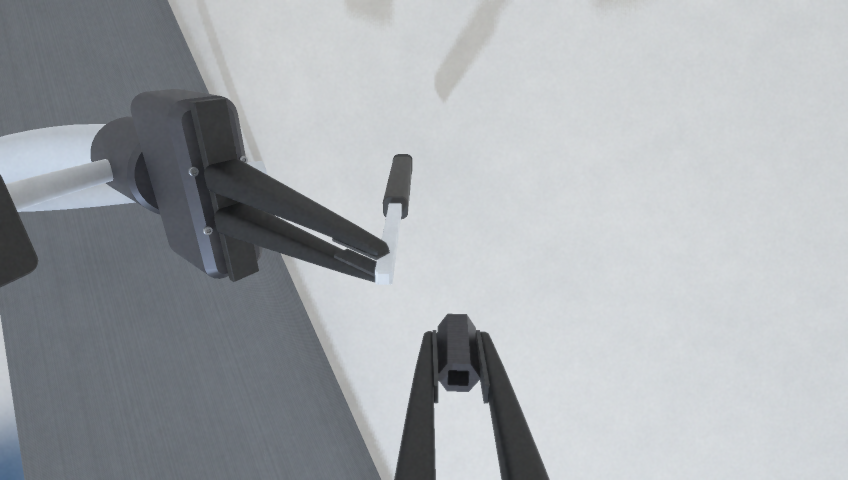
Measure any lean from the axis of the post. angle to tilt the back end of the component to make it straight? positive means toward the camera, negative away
+2°

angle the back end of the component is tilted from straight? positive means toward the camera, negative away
-2°

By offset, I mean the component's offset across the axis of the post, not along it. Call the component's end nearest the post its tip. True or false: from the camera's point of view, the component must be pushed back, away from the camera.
False

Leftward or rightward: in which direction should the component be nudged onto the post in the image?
Leftward

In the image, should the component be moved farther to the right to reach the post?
No

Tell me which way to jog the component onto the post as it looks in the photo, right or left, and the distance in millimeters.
Left, 27.3 millimeters

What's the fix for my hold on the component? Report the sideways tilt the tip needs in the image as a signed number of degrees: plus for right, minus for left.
-2°
